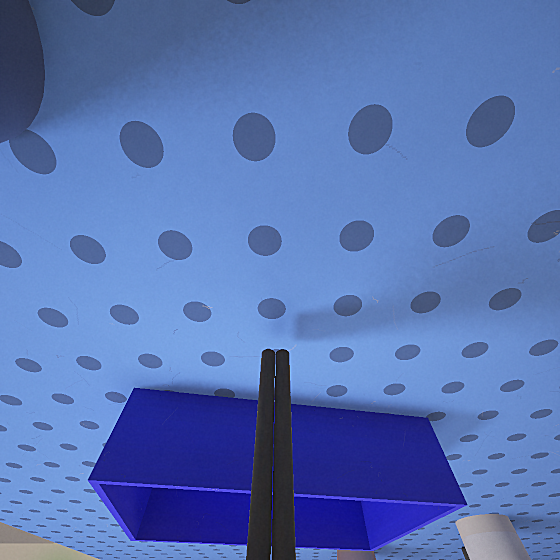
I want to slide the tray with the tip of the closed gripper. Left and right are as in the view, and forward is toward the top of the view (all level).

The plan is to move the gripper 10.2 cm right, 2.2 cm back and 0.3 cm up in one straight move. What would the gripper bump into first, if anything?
Nothing
